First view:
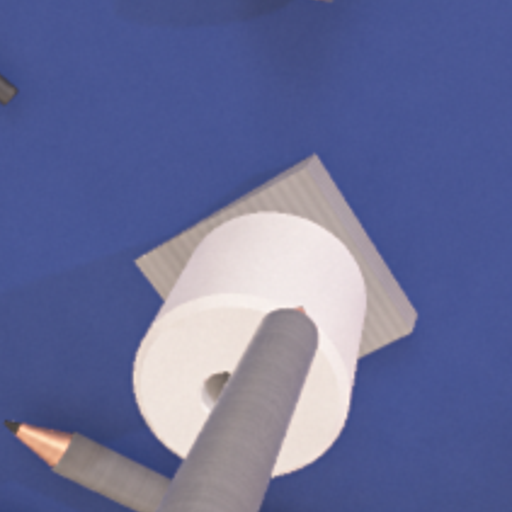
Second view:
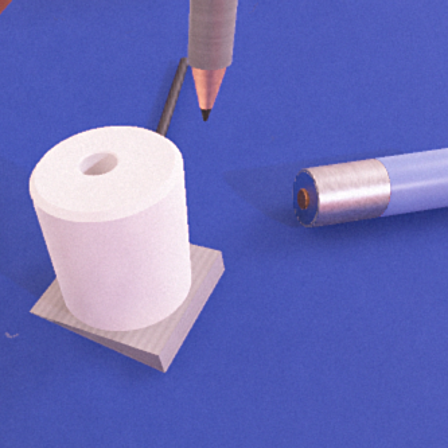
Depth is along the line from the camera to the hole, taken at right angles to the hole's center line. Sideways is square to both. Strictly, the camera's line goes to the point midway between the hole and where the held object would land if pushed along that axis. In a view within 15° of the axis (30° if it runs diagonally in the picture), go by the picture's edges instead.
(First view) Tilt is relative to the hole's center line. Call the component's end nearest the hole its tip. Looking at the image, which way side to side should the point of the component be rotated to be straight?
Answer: Left
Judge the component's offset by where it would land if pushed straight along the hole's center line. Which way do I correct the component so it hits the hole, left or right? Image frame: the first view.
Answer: left
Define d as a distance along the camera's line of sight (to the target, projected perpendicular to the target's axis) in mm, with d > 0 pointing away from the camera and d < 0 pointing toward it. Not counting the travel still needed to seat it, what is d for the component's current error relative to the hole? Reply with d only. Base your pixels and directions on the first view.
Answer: -29.2
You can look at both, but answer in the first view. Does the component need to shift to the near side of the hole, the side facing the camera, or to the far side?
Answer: far
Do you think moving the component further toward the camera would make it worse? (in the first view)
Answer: Yes
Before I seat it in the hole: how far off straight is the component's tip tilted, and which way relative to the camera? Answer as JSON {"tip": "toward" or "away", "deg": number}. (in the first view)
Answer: {"tip": "away", "deg": 7}
